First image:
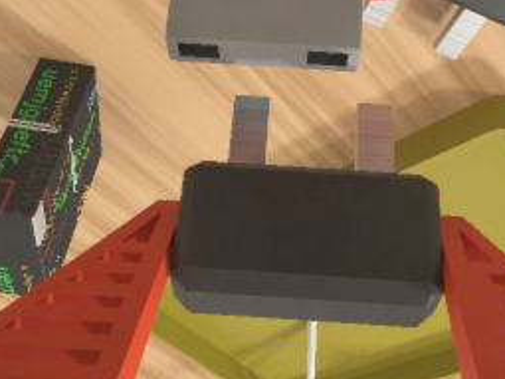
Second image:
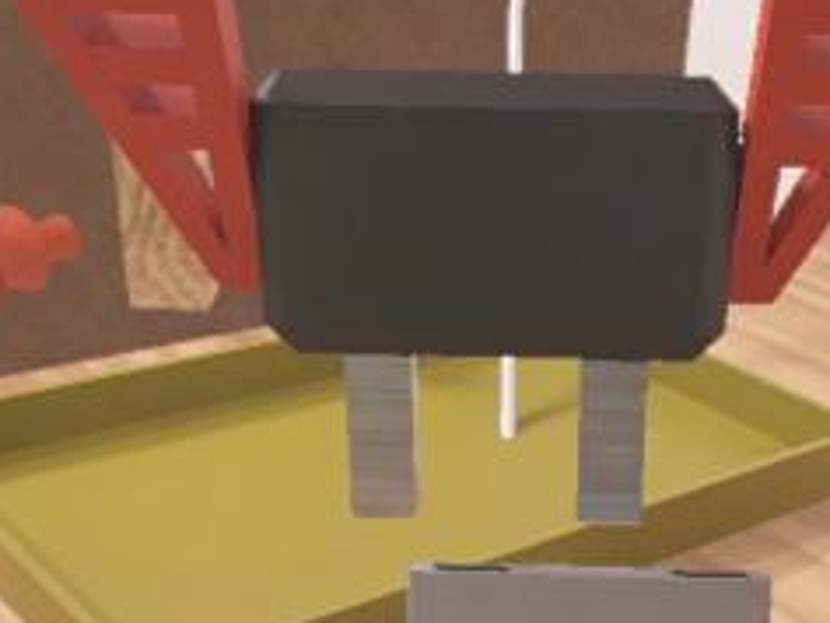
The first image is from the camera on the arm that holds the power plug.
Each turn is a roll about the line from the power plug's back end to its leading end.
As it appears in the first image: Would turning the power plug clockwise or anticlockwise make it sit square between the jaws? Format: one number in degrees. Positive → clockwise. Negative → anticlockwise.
-2.3
